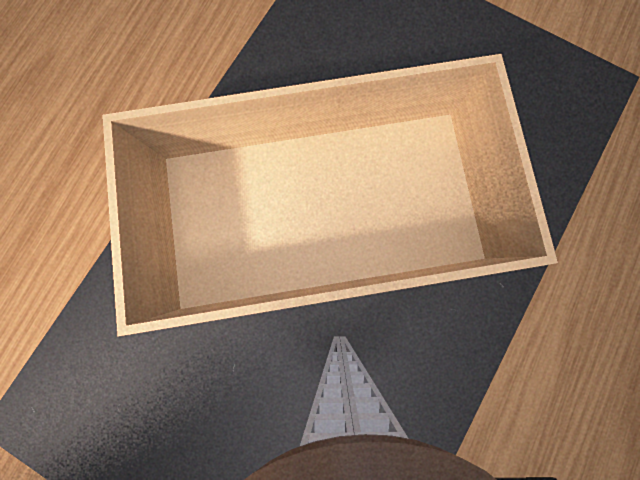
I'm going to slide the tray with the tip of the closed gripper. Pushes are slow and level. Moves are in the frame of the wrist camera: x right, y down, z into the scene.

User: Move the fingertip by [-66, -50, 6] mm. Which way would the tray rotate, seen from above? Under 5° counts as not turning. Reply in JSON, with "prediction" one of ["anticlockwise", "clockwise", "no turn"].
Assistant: {"prediction": "clockwise"}

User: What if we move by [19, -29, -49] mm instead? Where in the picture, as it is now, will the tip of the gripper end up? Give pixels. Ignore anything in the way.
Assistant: [402, 325]

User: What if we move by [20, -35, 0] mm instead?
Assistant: [373, 284]

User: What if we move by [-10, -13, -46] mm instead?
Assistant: [323, 365]

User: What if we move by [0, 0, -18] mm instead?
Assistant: [342, 361]
